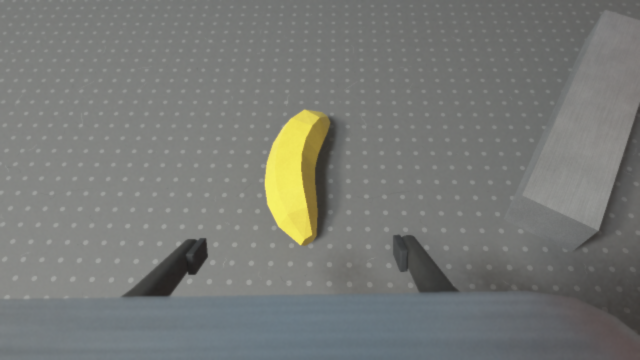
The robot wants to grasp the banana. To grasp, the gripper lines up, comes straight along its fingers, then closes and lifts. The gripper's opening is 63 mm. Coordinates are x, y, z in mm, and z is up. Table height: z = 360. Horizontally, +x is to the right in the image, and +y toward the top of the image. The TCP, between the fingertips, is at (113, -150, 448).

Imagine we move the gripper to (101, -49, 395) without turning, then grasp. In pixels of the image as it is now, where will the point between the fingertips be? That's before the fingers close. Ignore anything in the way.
(290, 119)

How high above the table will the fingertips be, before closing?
35 mm

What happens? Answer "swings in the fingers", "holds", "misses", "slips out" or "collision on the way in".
misses
